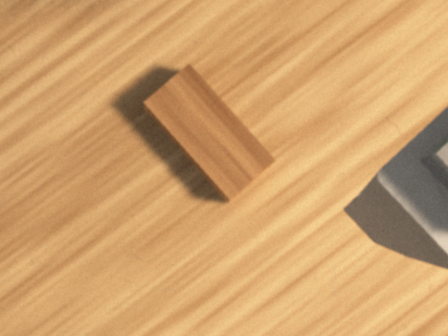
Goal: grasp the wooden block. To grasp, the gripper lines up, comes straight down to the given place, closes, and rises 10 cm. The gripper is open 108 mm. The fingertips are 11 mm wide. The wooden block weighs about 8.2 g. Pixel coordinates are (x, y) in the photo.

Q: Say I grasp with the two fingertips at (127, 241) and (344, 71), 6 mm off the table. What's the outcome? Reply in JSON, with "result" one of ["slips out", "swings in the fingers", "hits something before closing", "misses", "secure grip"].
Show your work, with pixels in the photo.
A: Way in: clear.
The fingers overlap it by 6 mm from their tips.
Width at the pads: 23 mm
Once gripped, the pads press on it head-on.
Weight: about 8.2 g
Center of mass: (208, 134), 13 mm horizontally from the middle of where it's gripped
The pads can hold that.
Answer: {"result": "secure grip"}
